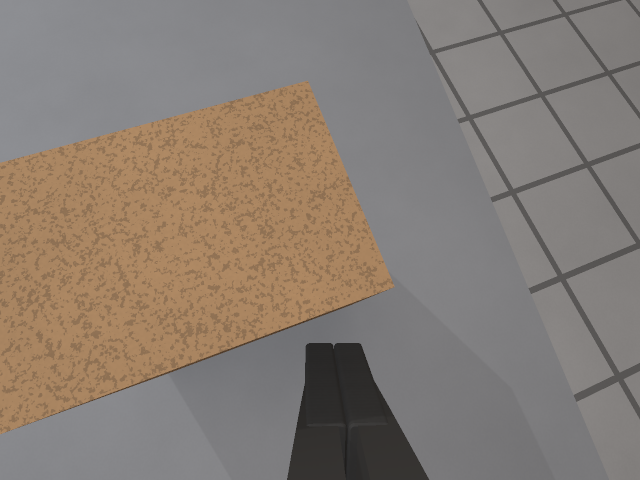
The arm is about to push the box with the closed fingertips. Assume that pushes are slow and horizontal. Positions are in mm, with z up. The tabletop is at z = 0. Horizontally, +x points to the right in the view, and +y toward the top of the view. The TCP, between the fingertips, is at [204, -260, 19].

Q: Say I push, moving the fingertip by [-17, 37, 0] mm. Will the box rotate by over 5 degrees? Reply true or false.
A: true
